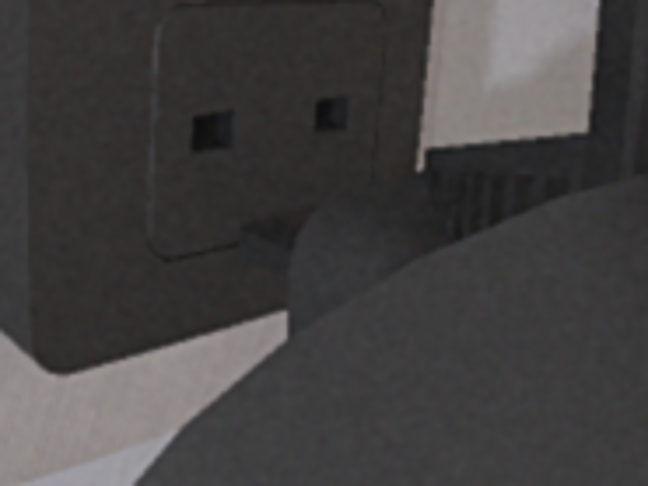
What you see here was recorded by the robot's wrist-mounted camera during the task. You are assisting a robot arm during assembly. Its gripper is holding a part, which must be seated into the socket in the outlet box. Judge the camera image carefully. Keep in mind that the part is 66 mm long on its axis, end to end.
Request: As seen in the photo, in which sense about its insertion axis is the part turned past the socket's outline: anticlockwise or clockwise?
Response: anticlockwise
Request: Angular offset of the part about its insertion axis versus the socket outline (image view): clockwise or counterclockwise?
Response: counterclockwise
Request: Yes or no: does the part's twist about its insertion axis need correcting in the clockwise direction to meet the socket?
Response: Yes
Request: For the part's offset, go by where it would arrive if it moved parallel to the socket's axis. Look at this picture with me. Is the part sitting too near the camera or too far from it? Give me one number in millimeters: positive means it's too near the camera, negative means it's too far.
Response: -12 mm
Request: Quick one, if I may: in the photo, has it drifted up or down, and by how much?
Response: Down, 11 mm
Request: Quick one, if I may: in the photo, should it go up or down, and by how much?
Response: Up, 11 mm
